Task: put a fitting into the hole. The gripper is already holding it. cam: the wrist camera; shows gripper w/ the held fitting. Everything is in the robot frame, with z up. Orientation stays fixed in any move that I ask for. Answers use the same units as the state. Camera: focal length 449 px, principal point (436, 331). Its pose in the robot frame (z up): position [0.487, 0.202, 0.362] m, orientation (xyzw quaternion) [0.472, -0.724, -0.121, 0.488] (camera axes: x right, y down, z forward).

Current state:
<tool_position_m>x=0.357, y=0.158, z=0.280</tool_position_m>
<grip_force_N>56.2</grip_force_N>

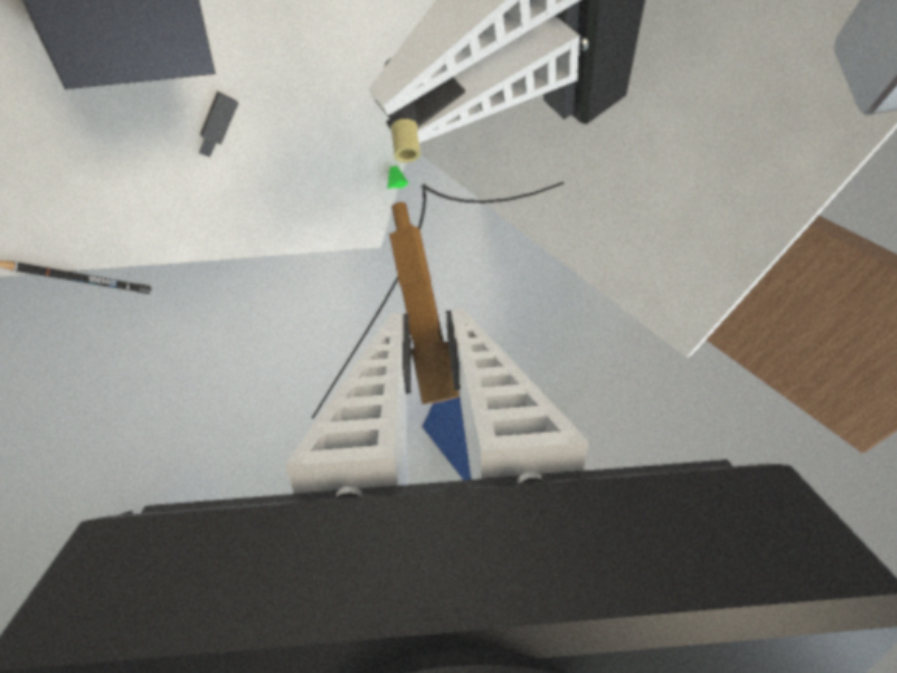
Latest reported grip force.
56.2 N
